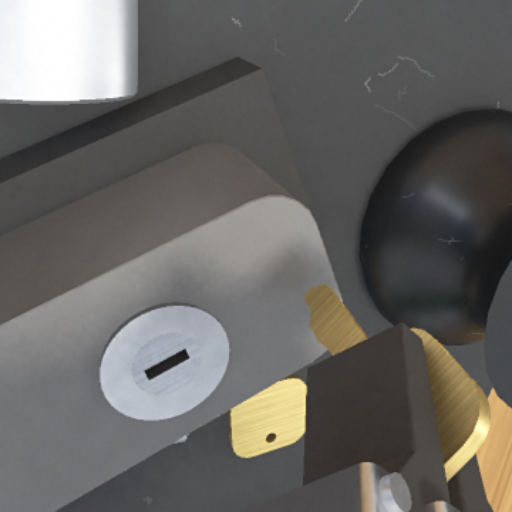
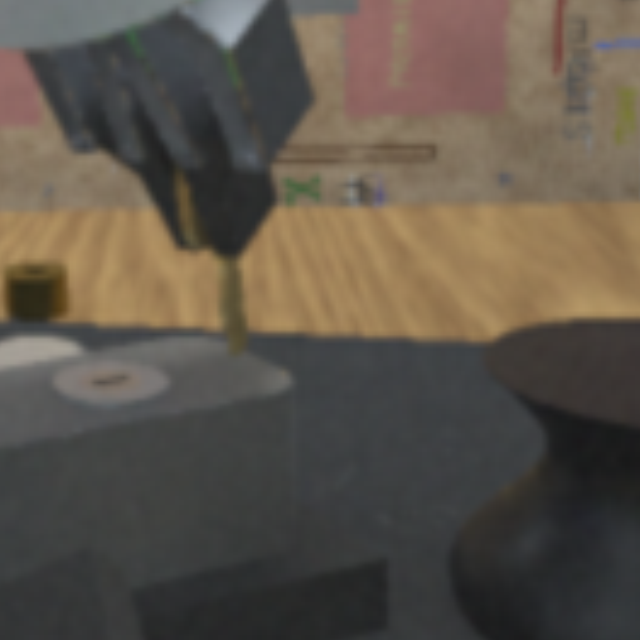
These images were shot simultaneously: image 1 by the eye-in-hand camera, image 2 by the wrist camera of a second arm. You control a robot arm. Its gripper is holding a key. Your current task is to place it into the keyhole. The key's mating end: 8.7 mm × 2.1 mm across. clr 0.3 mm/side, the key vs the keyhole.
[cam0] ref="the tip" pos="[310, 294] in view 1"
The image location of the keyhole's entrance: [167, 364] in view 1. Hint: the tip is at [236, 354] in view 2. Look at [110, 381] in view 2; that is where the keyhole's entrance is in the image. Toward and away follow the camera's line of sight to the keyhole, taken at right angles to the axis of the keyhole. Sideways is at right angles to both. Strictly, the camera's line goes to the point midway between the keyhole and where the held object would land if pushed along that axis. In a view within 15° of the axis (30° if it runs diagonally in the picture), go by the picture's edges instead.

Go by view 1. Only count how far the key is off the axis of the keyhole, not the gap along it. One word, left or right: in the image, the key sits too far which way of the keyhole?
right
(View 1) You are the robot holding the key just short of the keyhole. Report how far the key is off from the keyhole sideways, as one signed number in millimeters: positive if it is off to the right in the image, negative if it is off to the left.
+33.2 mm
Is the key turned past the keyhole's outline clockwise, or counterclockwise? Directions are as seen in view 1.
counterclockwise
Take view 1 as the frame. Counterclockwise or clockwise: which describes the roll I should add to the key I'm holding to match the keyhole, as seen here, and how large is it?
Clockwise, 25°.
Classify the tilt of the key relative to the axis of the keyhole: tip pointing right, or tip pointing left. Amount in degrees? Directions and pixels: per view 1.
Right, 5 degrees
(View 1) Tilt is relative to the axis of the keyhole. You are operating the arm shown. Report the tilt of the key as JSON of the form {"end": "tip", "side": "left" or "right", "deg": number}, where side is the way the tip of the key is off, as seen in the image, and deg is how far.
{"end": "tip", "side": "right", "deg": 5}
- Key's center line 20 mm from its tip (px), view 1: [344, 343]
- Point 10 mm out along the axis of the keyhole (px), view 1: [179, 391]
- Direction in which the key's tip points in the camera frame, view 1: [-0.34, -0.35, 0.87]
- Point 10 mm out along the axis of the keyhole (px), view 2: [108, 341]
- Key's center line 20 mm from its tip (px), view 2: [227, 277]
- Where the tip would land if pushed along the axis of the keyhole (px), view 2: [236, 359]
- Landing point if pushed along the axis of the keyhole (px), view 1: [308, 291]
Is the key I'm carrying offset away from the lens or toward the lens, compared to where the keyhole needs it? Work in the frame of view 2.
It's offset away from the lens.
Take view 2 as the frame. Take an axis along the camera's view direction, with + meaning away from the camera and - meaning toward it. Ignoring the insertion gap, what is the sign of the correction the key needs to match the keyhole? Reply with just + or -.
-
